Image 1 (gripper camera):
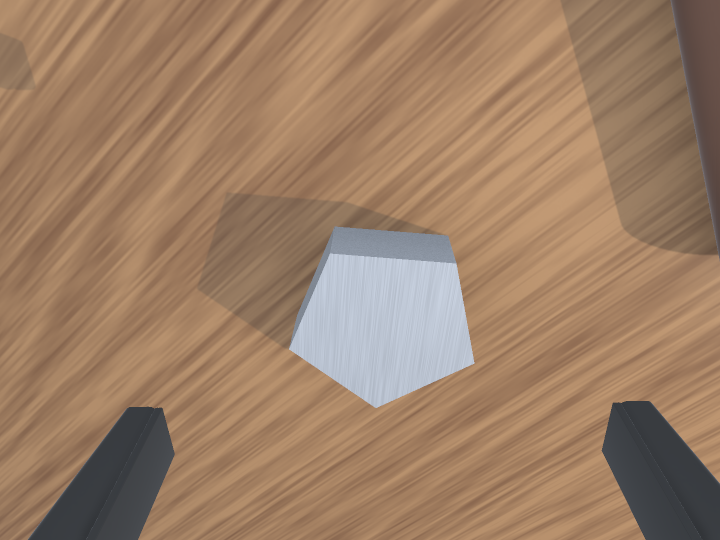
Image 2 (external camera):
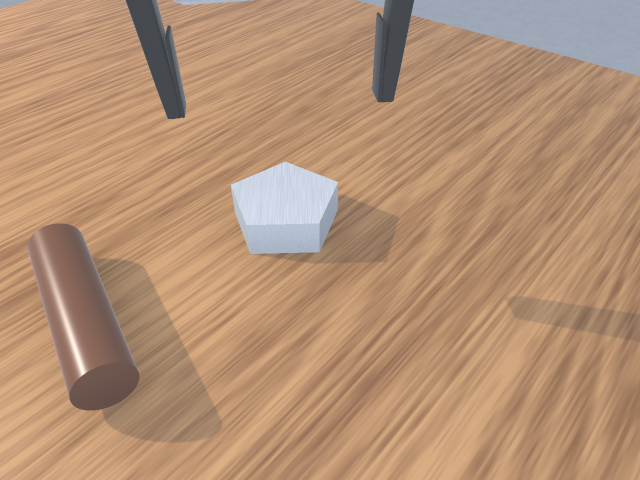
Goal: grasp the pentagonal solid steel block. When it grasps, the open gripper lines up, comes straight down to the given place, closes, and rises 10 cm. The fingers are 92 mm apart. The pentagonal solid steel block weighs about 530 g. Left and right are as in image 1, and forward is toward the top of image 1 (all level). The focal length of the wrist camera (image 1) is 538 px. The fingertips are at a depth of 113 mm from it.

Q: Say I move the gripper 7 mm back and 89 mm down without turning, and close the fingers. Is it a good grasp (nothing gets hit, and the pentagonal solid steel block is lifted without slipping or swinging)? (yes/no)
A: yes

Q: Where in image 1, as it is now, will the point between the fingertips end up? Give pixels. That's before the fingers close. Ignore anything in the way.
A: [379, 266]

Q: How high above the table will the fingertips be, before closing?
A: 7 mm

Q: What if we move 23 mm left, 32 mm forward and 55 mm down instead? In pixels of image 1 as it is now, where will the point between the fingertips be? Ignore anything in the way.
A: [300, 194]

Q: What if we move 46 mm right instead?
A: [602, 432]

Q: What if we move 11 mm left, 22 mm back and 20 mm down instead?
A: [340, 436]

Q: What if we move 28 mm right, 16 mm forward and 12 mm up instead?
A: [545, 413]

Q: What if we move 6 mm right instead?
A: [415, 429]

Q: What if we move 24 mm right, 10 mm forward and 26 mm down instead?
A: [479, 323]

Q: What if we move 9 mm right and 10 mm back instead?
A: [424, 463]
